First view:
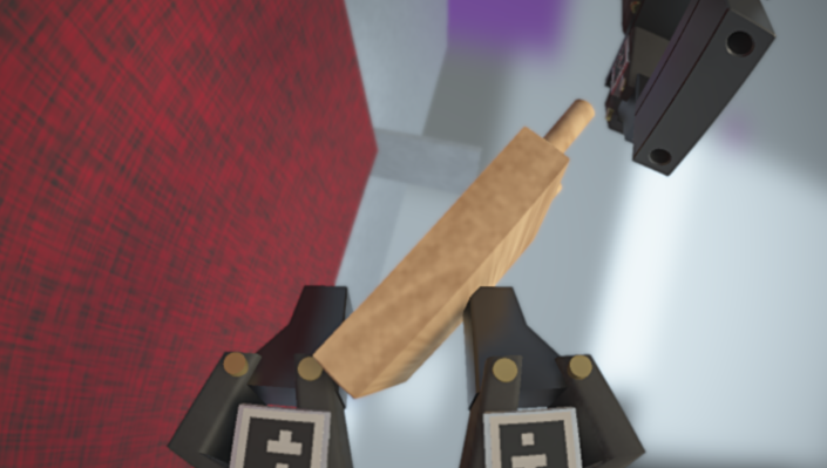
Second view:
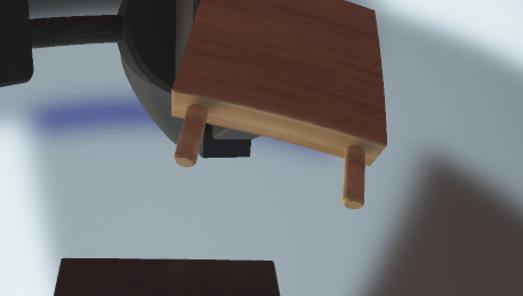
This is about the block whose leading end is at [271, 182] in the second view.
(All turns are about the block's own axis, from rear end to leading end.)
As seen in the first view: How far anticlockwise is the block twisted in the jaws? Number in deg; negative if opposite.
+11.9
